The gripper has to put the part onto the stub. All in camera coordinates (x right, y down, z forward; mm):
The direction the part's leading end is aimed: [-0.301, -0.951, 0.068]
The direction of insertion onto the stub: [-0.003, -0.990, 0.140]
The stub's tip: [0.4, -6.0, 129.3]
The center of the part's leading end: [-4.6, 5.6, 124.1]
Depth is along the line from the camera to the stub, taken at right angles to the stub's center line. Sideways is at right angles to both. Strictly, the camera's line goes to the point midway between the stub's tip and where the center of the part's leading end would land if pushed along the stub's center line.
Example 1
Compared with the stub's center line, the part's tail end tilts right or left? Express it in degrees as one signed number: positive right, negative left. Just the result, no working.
+17
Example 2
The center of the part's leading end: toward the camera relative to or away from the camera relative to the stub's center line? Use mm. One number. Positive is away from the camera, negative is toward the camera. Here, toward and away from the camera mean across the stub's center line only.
-3.5
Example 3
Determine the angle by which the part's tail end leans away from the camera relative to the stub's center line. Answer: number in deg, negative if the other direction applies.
+4
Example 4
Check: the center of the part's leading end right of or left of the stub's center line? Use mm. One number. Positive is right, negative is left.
-5.0
